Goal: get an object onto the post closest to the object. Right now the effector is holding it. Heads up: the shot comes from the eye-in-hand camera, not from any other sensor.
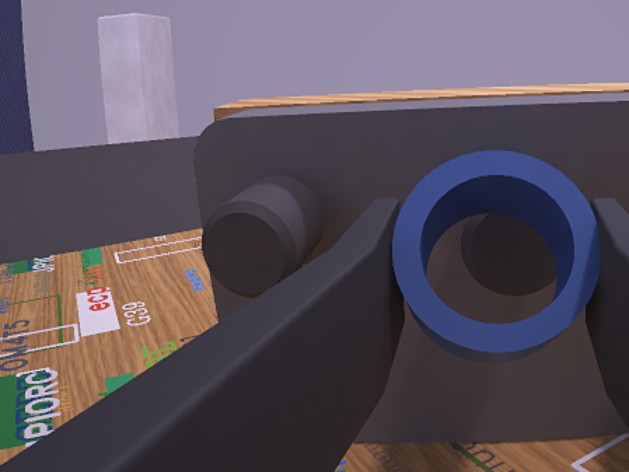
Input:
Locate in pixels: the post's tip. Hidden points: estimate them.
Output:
[515, 249]
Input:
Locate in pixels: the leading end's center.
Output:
[491, 275]
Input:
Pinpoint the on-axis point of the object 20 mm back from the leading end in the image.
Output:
[497, 247]
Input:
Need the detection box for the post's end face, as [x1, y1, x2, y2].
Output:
[470, 205, 560, 290]
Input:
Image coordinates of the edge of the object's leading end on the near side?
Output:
[485, 192]
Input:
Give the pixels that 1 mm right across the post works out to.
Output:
5.0
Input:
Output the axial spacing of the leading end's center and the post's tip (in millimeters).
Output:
11 mm
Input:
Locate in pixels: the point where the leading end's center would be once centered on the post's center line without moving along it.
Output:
[517, 269]
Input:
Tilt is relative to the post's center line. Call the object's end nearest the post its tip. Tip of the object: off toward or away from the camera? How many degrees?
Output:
Away, 34°
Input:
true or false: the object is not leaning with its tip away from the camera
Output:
false
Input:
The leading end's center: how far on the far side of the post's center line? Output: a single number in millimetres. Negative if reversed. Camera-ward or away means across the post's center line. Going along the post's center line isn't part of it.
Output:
+1
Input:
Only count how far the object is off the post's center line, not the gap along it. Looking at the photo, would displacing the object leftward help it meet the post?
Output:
No
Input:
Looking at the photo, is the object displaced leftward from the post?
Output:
Yes
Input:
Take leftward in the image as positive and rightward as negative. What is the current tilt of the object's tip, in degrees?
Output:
4°
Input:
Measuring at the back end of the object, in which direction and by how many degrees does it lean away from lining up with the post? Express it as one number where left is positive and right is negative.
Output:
-4°
